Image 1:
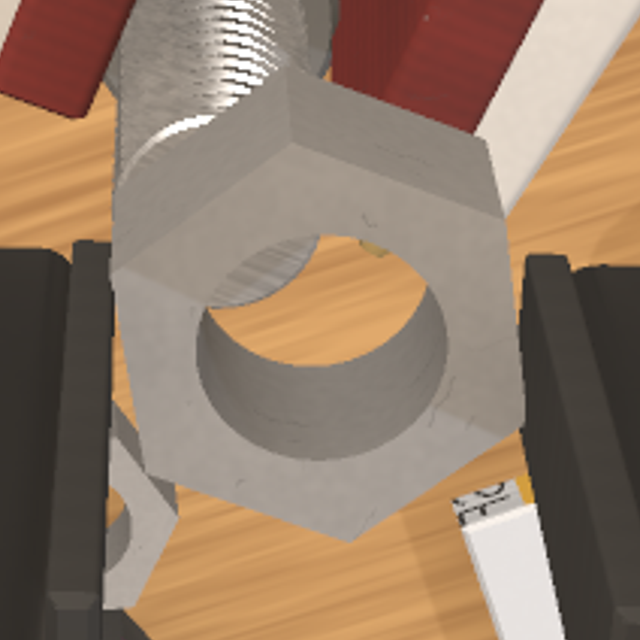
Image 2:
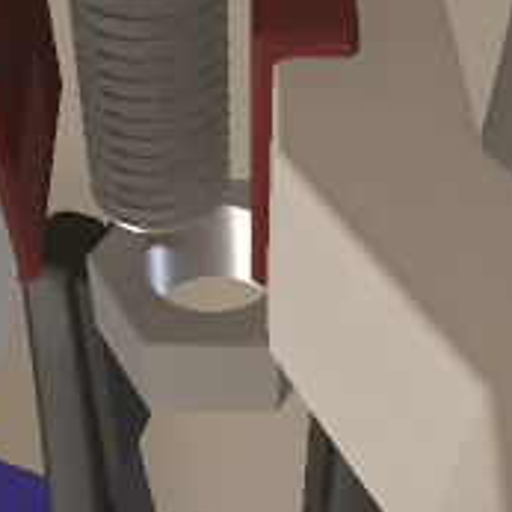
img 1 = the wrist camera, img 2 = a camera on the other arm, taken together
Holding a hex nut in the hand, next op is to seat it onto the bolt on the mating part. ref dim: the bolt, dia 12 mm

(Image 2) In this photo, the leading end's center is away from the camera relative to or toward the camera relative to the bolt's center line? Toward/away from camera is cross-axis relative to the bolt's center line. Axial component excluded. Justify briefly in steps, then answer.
Image 2: leading end at (213, 256), bolt at (160, 185)
Image 1: leading end at (313, 260), bolt at (218, 216)
Let g be the gap along the axis, d the offset away from image 2's camera, and s the offset to the right in image 2
s ≈ 4.2 mm
In image 2 it looks 6.5 mm out along the axis: 0.7 g - 0.72 d + 0.02 s = 6.5
In image 1 it looks 2.5 mm out along the axis: 0.41 g + 0.81 d + 0.42 s = 2.5
Solving: g = 6.6 mm, d = -2.5 mm
So: toward
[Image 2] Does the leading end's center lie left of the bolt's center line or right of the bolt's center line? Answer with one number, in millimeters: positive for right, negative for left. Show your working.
Leading end at (213, 256), bolt at (160, 185)
Gap along the axis ≈ 6.6 mm
Pushed straight on, it lands at (211, 204)
Its miss has a component of 50.0 px right
Scale that way ≈ 11.98 px/mm
Offset = 50.0 / 11.98 = 4.2 mm
So: 4.2
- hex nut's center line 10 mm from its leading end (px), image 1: (321, 348)
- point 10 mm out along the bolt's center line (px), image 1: (221, 297)
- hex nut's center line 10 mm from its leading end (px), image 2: (215, 325)
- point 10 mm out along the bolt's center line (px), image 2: (166, 261)
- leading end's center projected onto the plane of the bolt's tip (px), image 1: (307, 208)
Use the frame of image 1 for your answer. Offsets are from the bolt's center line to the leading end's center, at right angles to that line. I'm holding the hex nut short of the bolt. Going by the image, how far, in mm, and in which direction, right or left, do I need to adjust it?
4.9 mm, left
